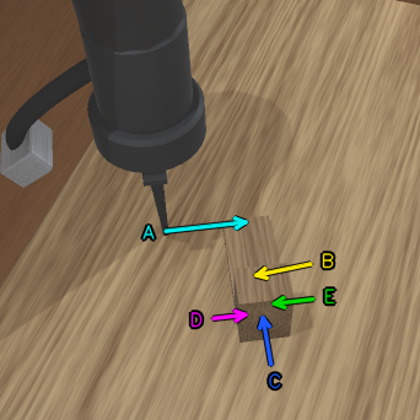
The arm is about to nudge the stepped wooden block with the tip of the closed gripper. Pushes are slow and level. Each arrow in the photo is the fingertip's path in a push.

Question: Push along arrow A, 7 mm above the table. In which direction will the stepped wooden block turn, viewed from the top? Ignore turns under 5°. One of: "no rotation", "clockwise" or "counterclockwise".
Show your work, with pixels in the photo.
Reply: The push goes from (165, 231) to (245, 222).
In the photo, it goes mostly right.
The center of mass is at (259, 289). Projected to the push's height, it's at (258, 298).
The push's line passes above the center of mass.
Pushing right, above the center of mass, turns it clockwise.
Answer: clockwise
